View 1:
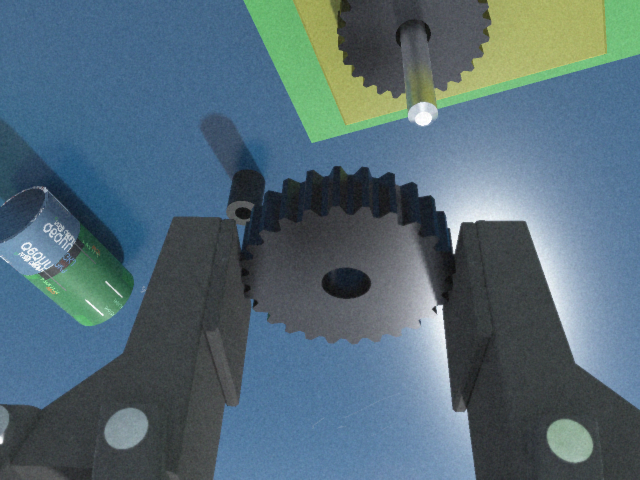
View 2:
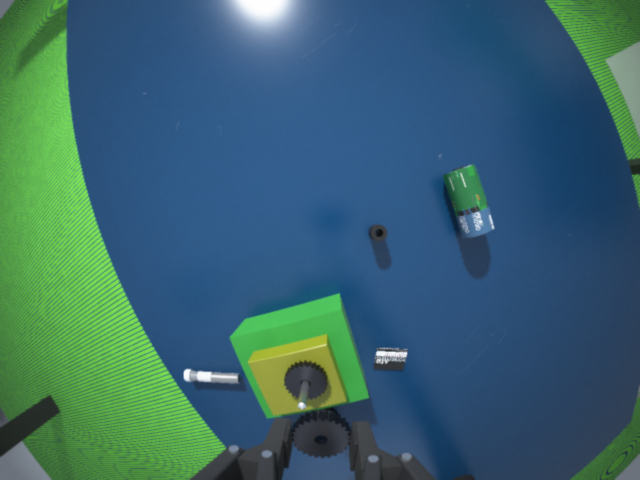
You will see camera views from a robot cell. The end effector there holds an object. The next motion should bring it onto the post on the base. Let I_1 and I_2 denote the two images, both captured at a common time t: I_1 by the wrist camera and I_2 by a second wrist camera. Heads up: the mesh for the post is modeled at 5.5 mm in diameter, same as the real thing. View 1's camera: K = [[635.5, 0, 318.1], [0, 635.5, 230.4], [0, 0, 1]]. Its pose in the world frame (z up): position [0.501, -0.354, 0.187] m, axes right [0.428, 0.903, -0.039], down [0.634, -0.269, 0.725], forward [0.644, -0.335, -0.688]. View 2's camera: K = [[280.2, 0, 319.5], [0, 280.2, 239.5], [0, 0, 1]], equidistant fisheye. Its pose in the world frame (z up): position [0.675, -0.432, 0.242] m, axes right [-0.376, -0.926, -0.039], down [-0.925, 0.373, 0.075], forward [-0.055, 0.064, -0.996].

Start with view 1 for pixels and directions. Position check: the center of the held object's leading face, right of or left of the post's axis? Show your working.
Leading end at (346, 243), post at (423, 118)
Gap along the axis ≈ 27.0 mm
Pushed straight on, it lands at (347, 138)
Its miss has a component of 76.4 px left
Scale that way ≈ 5.43 px/mm
Offset = 76.4 / 5.43 = 14.1 mm
=> Left
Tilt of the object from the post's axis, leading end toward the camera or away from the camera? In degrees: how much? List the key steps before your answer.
If it were straight, the object would be seen about 48° from end-on
It's seen about 48° from end-on
Its tail end leans 48 - 48 = 0°
=> 0°
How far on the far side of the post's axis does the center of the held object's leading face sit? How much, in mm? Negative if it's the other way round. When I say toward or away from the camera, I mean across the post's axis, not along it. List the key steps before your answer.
View 1: leading end at (346, 243), post at (423, 118)
View 2: leading end at (321, 430), post at (301, 407)
Let g be the gap along the axis, d the offset away from view 1's camera, and s the offset to the right in view 1
s ≈ -14.1 mm
In view 1 it looks 17.7 mm out along the axis: 0.6 g + 0.8 d + 0.08 s = 17.7
In view 2 it looks 12.2 mm out along the axis: 0.63 g - 0.76 d + 0.16 s = 12.2
Solving: g = 27.0 mm, d = 3.3 mm
=> 3.3
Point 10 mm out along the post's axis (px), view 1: (427, 154)
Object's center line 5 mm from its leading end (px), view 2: (321, 436)
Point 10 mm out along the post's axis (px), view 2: (300, 416)
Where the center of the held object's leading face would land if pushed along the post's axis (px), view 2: (323, 403)
